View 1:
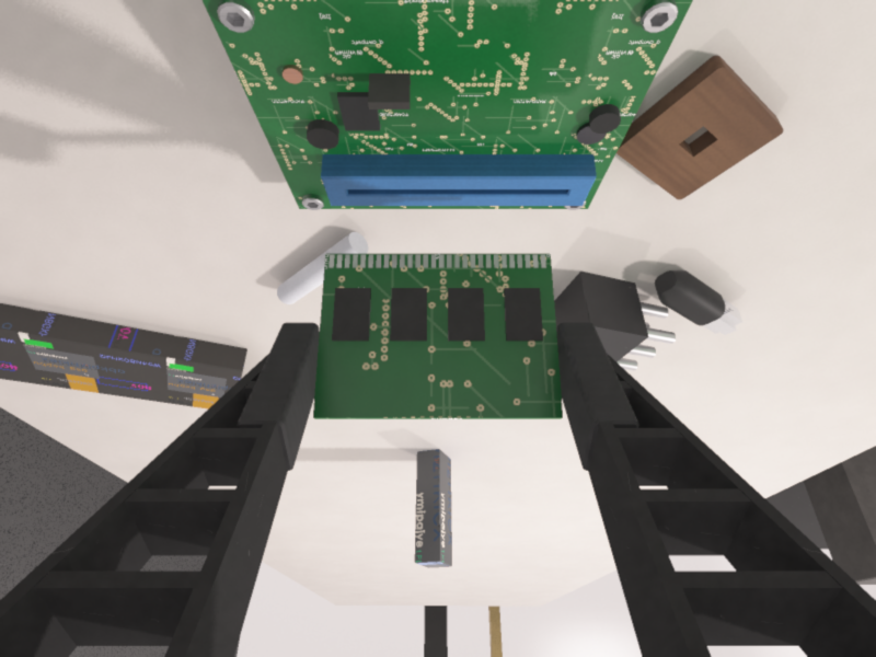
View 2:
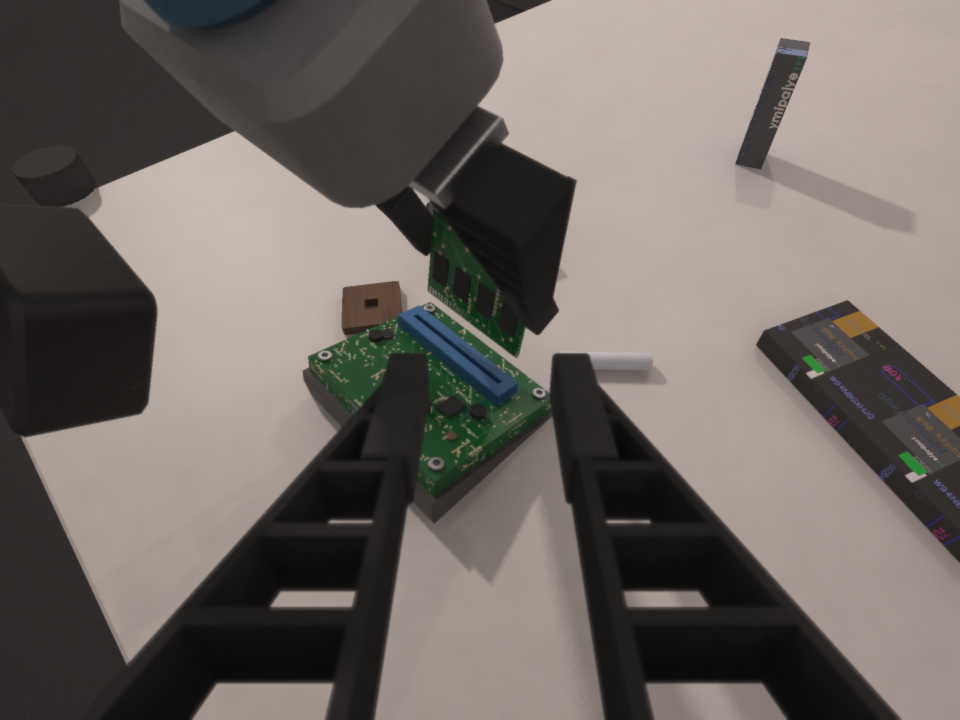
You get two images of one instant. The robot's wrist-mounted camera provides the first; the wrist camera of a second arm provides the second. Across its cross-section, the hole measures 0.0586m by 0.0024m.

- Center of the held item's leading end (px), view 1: (438, 254)
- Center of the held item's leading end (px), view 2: (470, 322)
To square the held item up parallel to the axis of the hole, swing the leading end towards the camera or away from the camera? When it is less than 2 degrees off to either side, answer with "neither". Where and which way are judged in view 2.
neither
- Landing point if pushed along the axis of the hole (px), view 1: (438, 196)
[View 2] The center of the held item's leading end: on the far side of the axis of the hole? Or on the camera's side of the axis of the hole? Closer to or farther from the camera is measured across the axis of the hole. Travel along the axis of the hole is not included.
Camera's side
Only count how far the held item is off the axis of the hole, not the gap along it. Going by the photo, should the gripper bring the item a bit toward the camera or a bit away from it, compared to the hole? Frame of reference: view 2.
A bit away from the camera, 2.1 mm.
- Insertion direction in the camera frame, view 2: [-0.14, 0.73, 0.66]
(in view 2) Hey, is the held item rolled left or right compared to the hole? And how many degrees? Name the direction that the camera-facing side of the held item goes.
0.0 degrees
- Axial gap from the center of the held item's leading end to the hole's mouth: 17.2 mm
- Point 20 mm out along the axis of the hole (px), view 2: (460, 313)
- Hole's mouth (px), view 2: (455, 346)
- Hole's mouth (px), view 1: (457, 192)
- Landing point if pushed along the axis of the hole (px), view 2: (466, 351)
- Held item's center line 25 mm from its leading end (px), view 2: (477, 275)
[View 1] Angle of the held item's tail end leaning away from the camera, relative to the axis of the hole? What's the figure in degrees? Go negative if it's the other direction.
0.0
